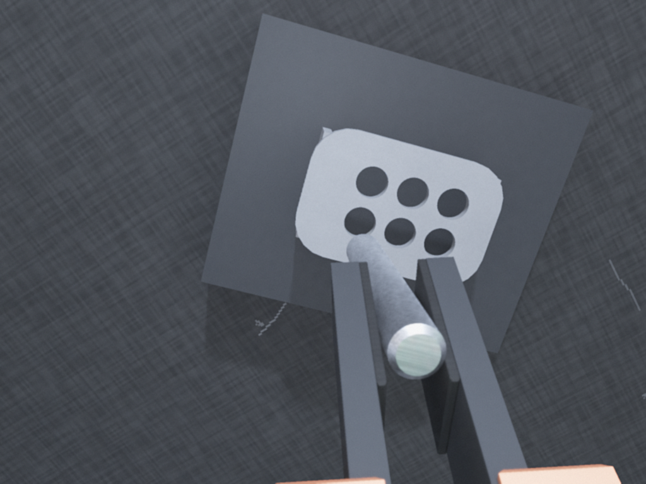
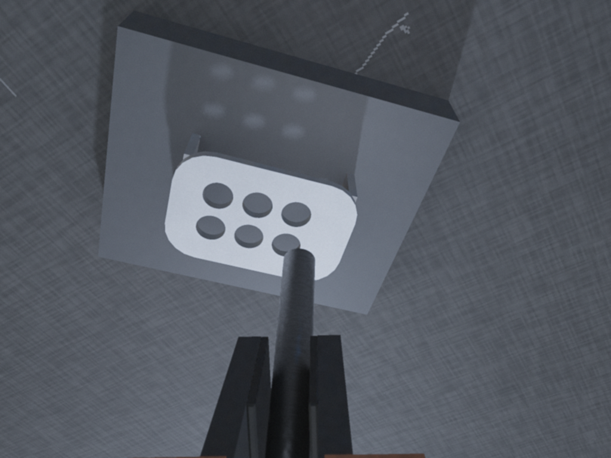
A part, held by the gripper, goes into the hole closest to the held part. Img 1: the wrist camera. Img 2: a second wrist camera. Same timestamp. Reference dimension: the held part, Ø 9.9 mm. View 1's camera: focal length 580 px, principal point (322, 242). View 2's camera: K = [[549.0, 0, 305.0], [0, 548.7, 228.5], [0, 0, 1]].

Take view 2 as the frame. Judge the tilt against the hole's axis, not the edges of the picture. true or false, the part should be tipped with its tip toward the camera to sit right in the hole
false

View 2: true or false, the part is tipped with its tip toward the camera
true

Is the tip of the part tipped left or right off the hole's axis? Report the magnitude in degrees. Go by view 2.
1° right

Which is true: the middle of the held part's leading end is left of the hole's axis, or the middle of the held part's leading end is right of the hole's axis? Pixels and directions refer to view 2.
Right

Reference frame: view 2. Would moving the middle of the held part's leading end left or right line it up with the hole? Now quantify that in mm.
1.5 mm left

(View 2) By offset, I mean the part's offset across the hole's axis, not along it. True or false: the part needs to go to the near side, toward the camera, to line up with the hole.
False

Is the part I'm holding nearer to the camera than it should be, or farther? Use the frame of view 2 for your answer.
It's nearer than it should be.
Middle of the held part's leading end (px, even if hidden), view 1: (362, 249)
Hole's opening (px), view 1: (360, 222)
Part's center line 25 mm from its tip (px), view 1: (375, 273)
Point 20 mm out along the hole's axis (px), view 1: (366, 239)
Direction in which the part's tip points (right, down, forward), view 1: [-0.06, -0.22, 0.97]
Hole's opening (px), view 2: (296, 214)
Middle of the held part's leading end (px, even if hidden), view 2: (299, 257)
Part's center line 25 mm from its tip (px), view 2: (295, 318)
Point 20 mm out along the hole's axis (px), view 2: (294, 249)
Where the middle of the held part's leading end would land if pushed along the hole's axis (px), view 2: (300, 211)
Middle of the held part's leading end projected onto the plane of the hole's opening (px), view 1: (355, 226)

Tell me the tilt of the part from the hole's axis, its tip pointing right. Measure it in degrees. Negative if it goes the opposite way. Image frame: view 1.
-3

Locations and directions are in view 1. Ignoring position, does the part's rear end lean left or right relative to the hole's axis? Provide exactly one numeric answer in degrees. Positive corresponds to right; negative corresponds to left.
3

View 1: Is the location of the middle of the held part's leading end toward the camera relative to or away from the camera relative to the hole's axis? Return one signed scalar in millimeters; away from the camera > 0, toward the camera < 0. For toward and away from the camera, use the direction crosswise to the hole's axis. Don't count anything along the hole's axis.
0.7

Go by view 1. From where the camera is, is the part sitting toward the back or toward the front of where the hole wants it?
back

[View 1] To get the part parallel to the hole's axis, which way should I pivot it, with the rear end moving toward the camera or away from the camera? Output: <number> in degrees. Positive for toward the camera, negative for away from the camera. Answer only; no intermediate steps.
-3

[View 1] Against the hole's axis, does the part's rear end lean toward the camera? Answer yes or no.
Yes
